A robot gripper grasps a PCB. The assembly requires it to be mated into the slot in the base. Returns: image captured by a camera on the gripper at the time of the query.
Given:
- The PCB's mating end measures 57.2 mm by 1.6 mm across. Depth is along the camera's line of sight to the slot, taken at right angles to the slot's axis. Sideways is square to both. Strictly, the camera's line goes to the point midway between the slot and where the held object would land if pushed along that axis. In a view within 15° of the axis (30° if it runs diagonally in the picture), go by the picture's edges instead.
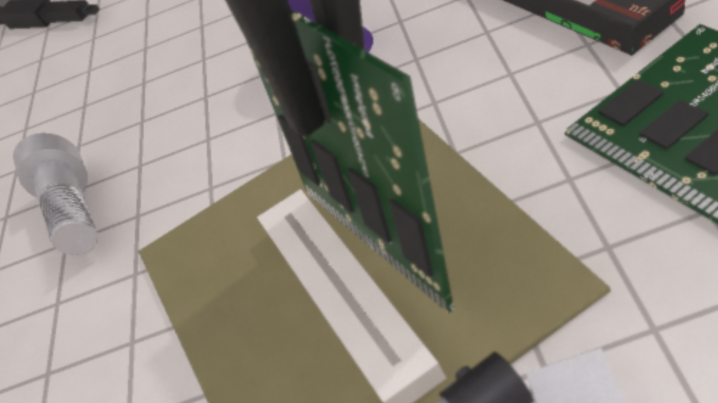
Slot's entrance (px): [336, 281]
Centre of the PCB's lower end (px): [373, 246]
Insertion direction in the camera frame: [0.22, 0.51, 0.83]
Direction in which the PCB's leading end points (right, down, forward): [0.11, 0.60, 0.79]
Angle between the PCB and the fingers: 21°
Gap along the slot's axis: 1.6 mm
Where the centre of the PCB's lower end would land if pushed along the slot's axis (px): [375, 250]
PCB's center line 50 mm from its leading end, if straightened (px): [271, 58]
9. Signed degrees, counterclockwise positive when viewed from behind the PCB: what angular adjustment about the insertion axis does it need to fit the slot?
-8
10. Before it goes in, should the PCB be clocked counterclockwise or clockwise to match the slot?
clockwise
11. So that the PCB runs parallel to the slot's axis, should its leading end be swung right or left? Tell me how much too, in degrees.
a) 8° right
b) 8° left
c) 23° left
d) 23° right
a
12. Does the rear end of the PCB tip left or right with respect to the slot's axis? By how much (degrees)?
Right, 8°
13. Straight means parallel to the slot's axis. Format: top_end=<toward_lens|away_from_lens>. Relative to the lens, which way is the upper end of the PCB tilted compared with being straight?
top_end=away_from_lens
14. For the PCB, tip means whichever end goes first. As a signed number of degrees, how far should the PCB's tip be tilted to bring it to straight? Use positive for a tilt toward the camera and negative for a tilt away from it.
-2°
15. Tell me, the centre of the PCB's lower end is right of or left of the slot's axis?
Right
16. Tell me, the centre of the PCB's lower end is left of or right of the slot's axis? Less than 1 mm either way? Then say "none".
Right
